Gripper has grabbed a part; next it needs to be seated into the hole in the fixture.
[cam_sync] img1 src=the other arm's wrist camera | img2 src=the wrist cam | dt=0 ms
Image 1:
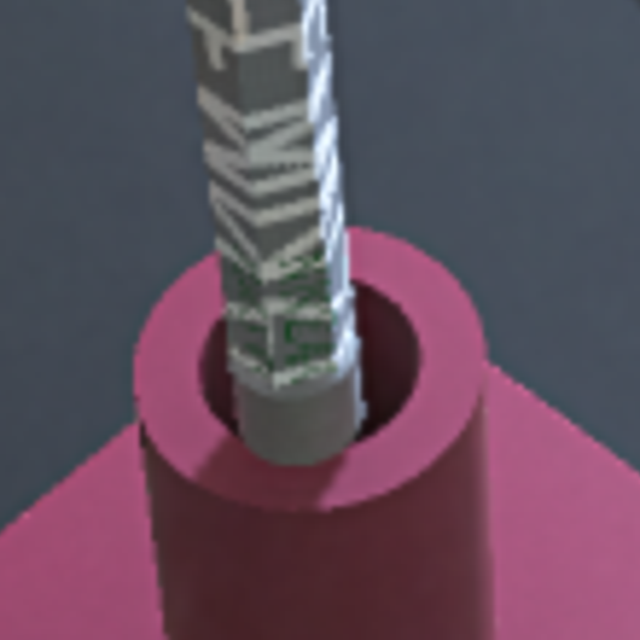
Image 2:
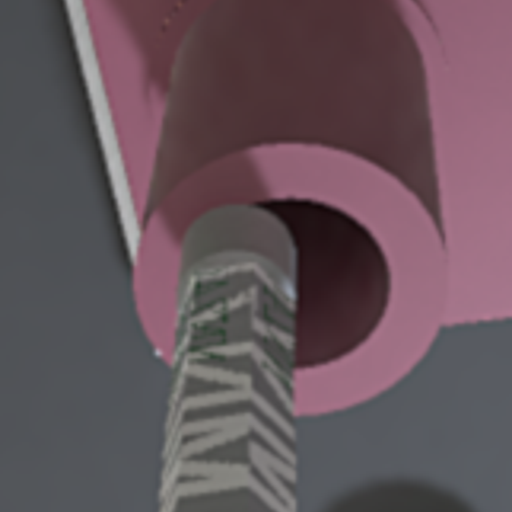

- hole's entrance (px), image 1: [309, 362]
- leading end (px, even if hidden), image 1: [301, 424]
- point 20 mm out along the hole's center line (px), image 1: [293, 170]
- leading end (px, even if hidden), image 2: [237, 247]
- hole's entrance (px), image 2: [290, 285]
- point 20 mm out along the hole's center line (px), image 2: [285, 437]
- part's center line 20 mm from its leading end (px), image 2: [231, 395]
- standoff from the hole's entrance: 0.2 mm
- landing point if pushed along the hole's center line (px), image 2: [237, 246]
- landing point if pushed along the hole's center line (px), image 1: [301, 426]

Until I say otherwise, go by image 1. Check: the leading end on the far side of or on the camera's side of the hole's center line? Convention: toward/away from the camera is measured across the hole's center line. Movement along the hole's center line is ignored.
camera's side

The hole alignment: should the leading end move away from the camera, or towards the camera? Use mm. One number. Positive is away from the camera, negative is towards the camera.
5.2

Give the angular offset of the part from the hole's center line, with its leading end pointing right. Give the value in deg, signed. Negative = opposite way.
1

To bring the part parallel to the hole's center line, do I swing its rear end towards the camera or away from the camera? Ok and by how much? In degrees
1 deg towards

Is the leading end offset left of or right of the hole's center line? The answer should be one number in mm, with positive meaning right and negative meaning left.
-0.9

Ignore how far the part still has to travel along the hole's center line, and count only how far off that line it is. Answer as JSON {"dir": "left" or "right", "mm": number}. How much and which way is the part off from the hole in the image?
{"dir": "left", "mm": 0.9}
